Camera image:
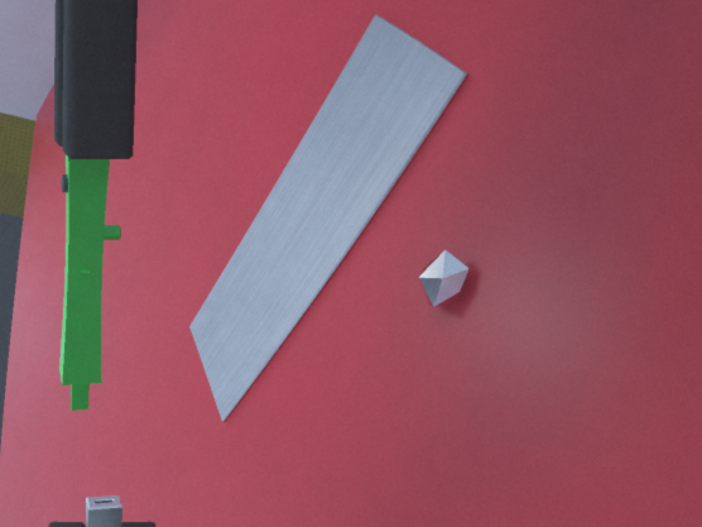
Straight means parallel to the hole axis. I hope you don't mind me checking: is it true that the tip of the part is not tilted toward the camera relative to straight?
Yes
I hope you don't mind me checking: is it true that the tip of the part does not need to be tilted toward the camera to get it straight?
No
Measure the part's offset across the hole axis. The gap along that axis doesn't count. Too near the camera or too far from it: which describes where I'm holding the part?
Too far from it.
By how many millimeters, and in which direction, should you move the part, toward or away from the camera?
6 mm toward the camera
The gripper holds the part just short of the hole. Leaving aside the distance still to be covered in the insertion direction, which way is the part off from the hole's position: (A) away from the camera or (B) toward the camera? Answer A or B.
A
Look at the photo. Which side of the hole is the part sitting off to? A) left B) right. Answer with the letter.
A
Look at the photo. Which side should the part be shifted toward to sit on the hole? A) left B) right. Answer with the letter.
B
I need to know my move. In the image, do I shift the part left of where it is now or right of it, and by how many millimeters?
Right of it, 5 mm
